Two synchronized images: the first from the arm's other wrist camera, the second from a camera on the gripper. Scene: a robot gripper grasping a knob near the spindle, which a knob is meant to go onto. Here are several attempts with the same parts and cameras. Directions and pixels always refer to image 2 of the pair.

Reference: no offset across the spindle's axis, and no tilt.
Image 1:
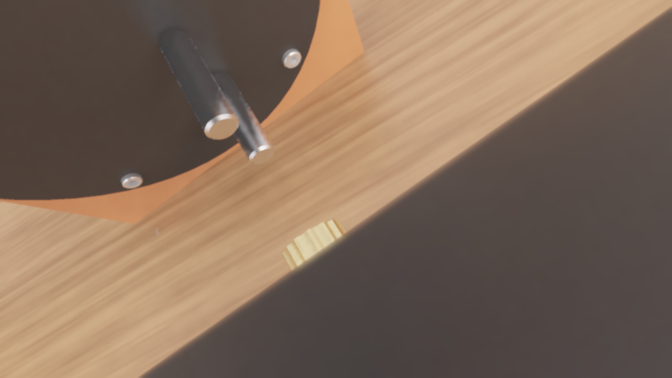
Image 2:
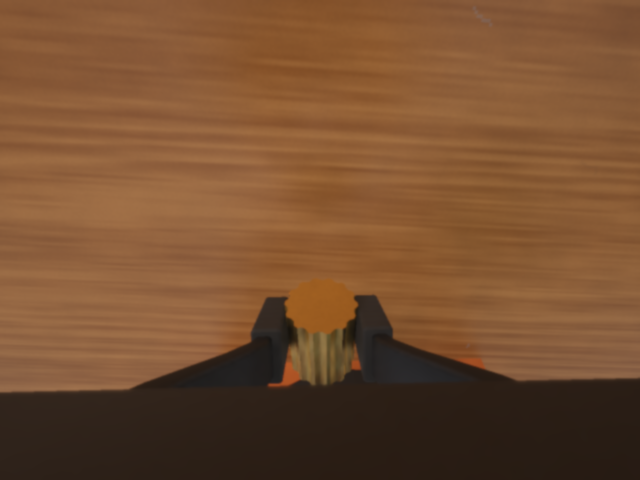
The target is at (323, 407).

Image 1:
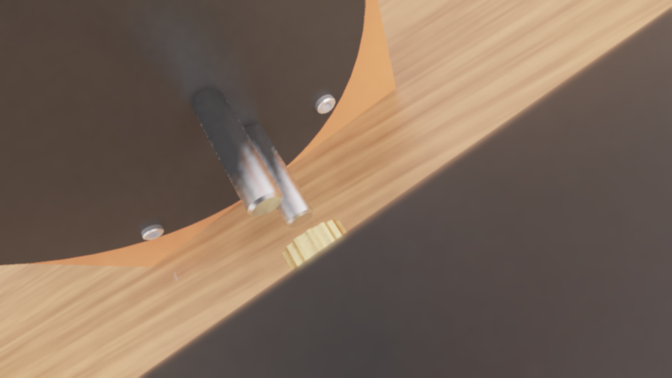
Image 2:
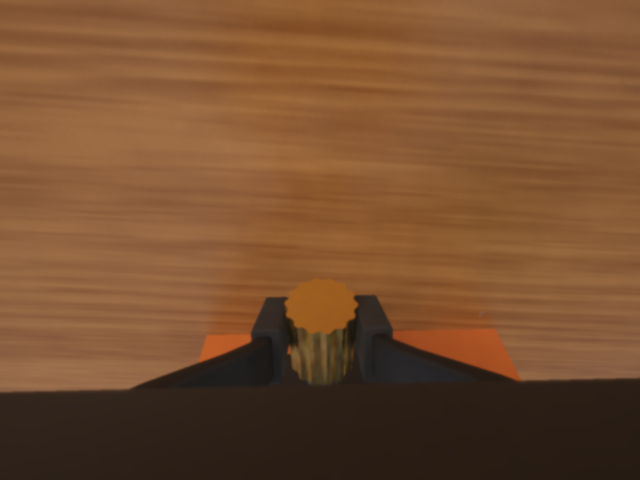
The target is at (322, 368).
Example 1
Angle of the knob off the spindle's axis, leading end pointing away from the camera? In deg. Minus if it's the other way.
0
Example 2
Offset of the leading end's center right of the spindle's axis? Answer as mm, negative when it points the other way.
0.1
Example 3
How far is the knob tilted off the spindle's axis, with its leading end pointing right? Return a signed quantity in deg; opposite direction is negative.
0
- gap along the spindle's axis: 5.8 mm

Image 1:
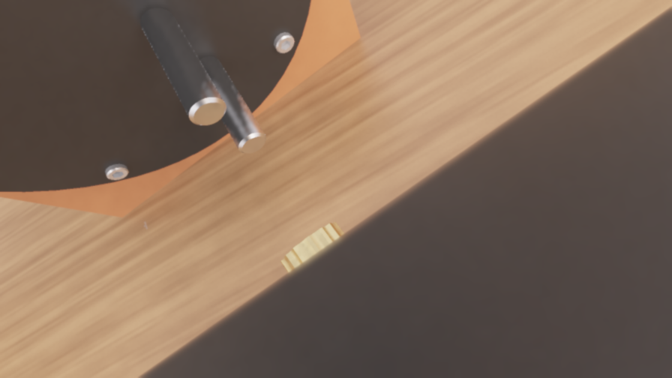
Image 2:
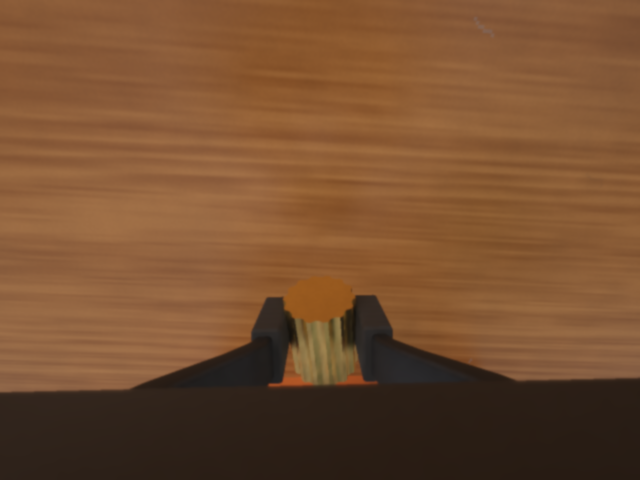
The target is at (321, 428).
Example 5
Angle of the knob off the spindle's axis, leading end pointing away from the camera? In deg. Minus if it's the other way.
-7
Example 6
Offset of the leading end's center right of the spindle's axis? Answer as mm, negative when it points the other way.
1.6
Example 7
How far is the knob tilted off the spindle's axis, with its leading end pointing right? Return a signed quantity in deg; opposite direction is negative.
3
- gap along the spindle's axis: 30.3 mm

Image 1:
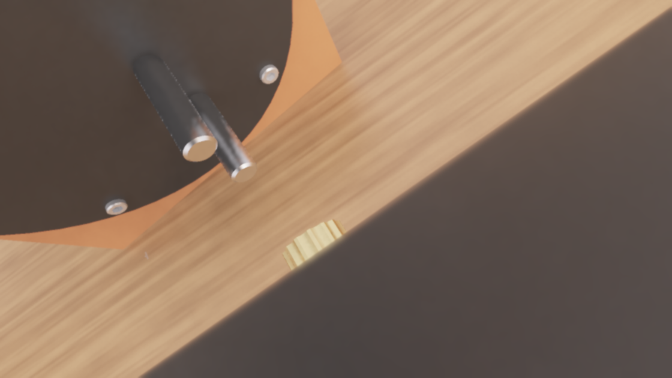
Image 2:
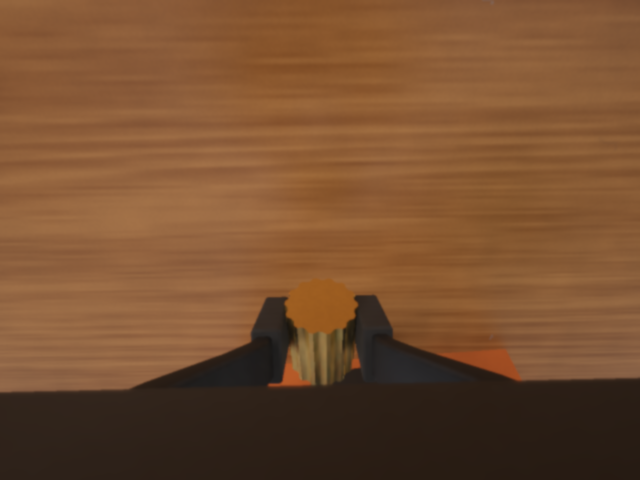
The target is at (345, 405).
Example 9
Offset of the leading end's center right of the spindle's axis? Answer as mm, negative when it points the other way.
-4.9
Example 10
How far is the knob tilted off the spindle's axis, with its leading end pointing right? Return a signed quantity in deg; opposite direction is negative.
-4
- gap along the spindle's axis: 27.5 mm

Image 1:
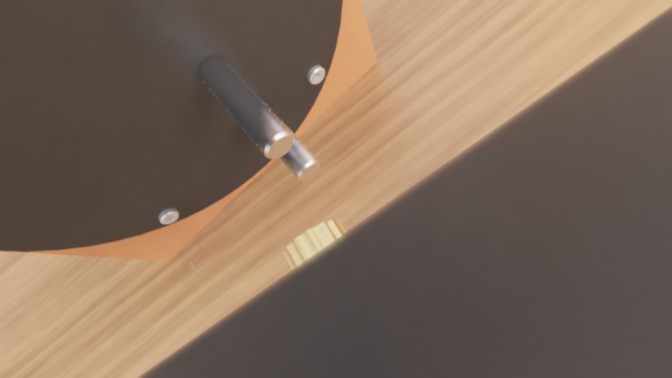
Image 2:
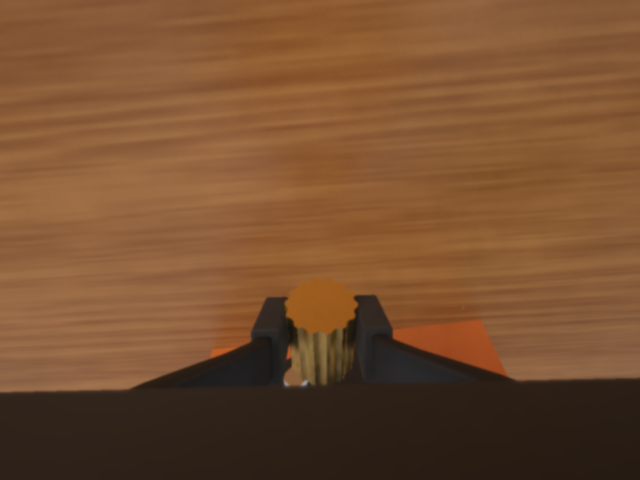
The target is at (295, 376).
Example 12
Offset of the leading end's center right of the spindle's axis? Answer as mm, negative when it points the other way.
9.1
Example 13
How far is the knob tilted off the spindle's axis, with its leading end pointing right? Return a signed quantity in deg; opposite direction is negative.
-8
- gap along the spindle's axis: 16.6 mm

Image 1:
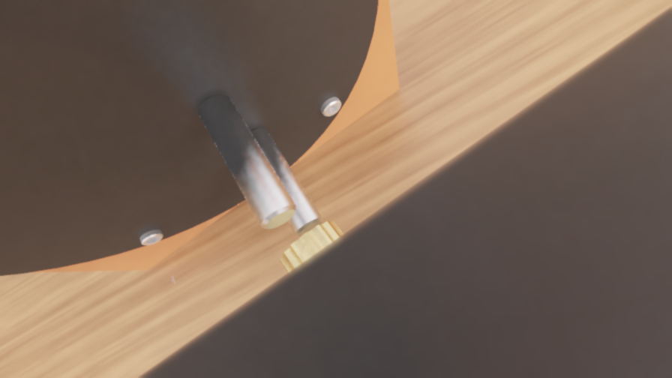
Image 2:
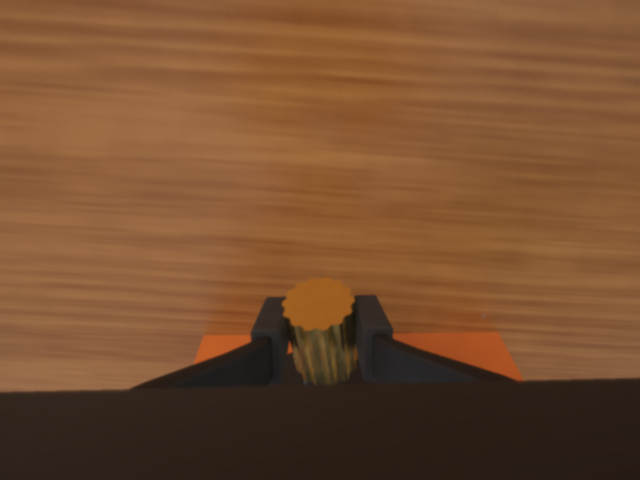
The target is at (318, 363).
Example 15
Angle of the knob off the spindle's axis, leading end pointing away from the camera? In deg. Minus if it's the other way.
0
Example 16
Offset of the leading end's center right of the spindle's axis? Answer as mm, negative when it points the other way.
2.3
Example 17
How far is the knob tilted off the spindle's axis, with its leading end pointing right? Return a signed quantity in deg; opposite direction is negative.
5
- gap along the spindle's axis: 2.5 mm
